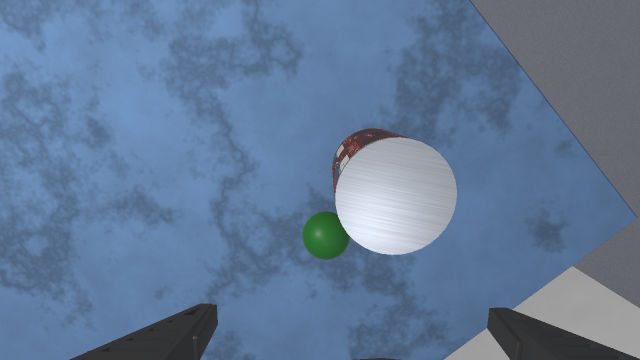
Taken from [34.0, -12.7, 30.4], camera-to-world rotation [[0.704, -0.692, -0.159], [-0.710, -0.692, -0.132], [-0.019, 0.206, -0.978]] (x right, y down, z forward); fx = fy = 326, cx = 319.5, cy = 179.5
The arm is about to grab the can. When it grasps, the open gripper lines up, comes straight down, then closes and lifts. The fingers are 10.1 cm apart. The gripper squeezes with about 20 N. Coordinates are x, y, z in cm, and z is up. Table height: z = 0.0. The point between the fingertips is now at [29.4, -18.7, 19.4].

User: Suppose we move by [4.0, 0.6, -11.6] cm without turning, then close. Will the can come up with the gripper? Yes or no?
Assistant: Yes
